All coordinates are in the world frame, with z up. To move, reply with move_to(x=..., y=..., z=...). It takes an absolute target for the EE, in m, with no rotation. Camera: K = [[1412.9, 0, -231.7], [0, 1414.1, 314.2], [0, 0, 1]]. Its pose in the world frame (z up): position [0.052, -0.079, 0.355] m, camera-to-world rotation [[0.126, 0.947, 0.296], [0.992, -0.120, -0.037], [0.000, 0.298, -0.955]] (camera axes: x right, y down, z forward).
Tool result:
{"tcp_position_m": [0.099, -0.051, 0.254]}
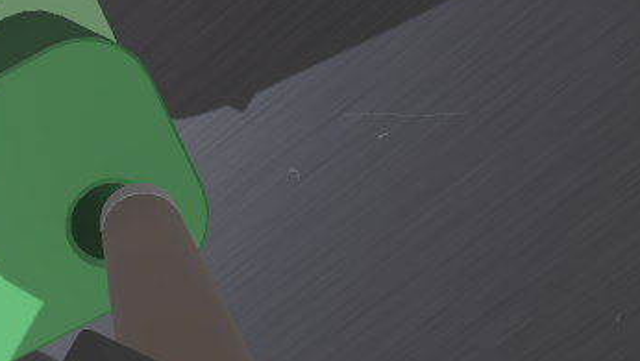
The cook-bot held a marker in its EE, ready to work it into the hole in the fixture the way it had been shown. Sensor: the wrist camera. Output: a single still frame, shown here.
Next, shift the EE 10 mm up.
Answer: move_to(x=0.099, y=-0.051, z=0.264)
